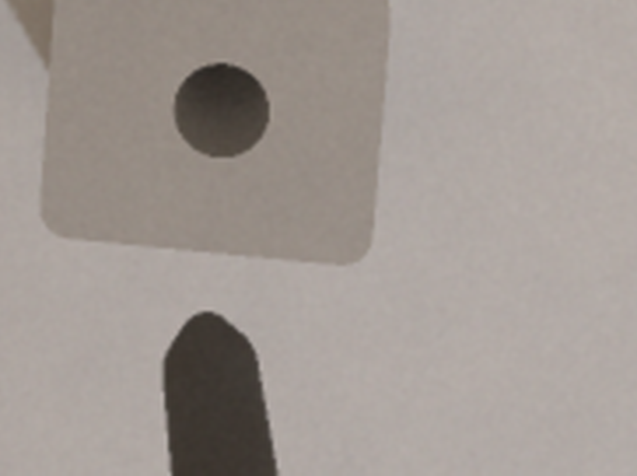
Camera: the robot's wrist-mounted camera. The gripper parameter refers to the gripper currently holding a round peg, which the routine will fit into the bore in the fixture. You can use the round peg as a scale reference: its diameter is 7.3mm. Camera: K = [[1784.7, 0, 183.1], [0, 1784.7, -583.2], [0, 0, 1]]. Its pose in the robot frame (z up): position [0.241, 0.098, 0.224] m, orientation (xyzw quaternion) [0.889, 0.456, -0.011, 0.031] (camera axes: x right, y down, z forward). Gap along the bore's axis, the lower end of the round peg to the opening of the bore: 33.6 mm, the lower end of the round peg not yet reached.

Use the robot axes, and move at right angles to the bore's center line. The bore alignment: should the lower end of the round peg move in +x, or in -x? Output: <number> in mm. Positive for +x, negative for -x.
-2.2
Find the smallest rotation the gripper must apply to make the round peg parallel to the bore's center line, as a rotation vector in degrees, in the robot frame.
[5, -4, 0]
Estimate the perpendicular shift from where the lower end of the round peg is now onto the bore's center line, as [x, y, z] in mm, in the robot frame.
[-2.2, 2.0, 0.0]
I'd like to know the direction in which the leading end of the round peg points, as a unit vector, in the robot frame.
[-0.07, -0.09, -0.99]
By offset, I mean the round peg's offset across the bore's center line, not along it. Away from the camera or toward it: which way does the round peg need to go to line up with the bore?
toward
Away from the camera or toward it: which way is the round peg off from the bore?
away
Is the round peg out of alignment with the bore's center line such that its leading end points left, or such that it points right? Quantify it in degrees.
6° left
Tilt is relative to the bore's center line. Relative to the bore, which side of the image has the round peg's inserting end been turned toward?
Left
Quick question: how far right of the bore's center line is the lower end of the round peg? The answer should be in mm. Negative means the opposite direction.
-0.1
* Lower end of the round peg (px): (206, 336)
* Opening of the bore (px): (221, 110)
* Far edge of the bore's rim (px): (218, 157)
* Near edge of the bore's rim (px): (224, 63)
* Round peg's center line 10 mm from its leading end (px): (216, 415)
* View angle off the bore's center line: 24°
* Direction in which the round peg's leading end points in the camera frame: [-0.06, -0.05, 1.00]
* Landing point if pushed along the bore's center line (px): (218, 141)
